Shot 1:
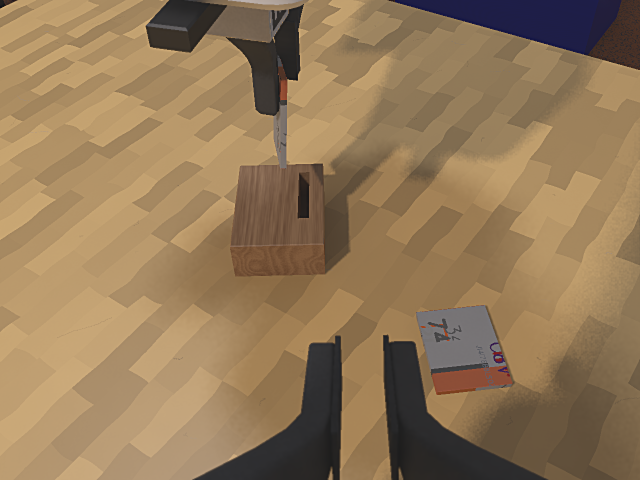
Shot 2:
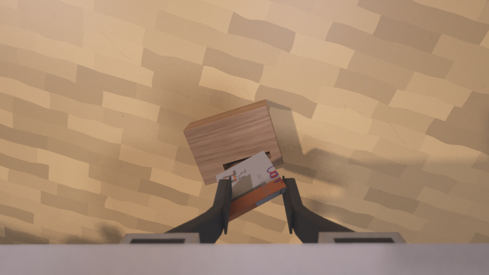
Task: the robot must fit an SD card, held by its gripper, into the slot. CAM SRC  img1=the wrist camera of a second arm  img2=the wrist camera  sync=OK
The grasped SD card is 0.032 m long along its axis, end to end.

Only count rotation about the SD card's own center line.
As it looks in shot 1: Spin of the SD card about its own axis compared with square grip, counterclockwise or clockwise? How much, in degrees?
counterclockwise, 24°
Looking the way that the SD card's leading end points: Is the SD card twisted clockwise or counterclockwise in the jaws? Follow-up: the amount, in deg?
counterclockwise, 24°
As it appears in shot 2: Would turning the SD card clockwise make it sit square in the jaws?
yes
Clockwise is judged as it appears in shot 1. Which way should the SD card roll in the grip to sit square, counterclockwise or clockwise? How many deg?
clockwise, 24°
